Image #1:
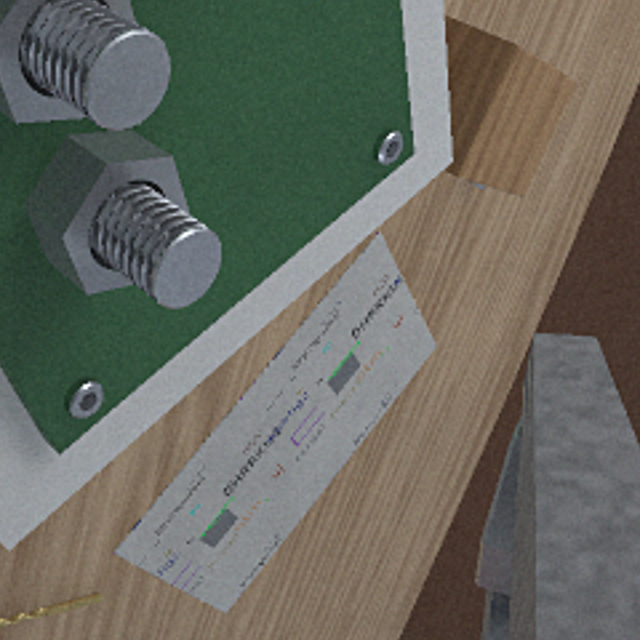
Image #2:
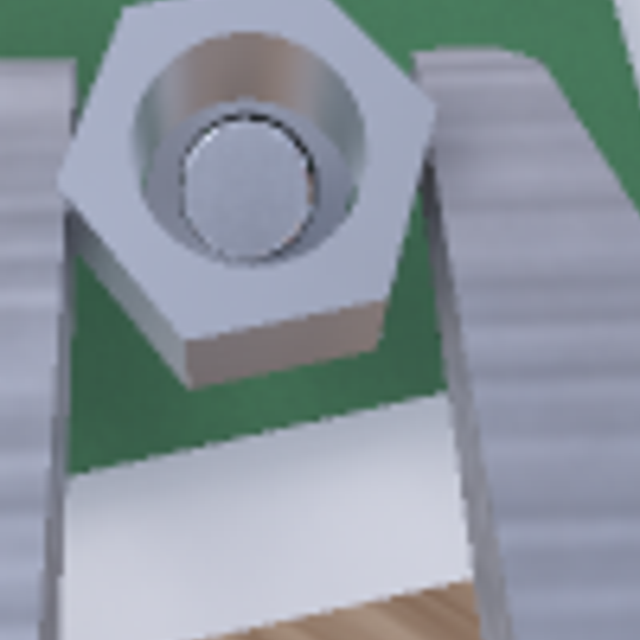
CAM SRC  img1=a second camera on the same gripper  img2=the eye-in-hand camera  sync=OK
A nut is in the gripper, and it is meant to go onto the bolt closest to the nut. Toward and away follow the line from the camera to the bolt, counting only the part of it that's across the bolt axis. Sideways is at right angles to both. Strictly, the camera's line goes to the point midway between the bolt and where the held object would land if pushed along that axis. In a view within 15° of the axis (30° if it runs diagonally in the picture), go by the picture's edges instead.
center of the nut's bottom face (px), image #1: [503, 485]
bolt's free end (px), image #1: [189, 270]
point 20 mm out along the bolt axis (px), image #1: [363, 390]
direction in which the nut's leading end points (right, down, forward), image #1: [-0.96, -0.25, 0.16]
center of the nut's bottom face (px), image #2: [247, 206]
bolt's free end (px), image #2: [245, 189]
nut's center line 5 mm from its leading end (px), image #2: [248, 161]
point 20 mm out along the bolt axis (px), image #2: [238, 198]
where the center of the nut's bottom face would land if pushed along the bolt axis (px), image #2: [256, 188]
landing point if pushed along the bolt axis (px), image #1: [190, 275]
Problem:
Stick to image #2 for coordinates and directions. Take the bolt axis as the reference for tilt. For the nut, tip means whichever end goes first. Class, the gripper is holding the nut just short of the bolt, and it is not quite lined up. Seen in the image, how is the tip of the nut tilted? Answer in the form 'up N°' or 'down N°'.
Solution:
down 21°
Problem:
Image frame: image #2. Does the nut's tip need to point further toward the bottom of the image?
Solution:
No
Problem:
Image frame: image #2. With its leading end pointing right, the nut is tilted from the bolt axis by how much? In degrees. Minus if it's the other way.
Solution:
-1
